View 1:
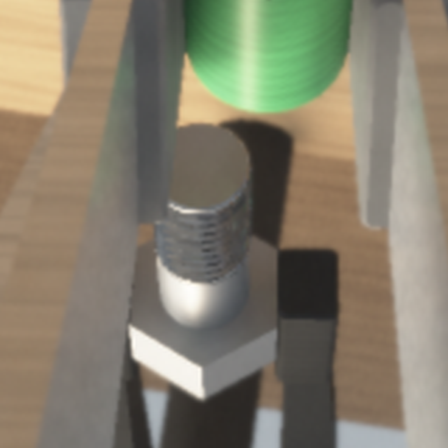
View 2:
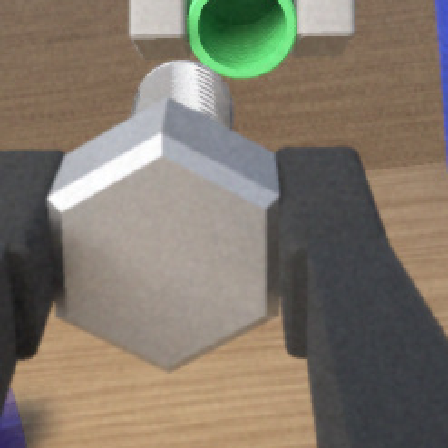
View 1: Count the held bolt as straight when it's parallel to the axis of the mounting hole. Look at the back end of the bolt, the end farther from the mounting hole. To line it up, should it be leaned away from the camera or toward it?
Away

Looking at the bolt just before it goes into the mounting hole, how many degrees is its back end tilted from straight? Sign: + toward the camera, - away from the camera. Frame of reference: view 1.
+4°

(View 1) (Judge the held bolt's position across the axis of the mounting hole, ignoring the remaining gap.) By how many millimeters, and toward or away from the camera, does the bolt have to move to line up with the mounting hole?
1.1 mm toward the camera.

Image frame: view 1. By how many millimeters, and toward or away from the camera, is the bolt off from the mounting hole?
1.1 mm away from the camera.

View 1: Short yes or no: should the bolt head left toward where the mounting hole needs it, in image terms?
No

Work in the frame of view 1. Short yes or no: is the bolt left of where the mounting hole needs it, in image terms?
Yes

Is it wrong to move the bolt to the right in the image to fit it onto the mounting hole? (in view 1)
No
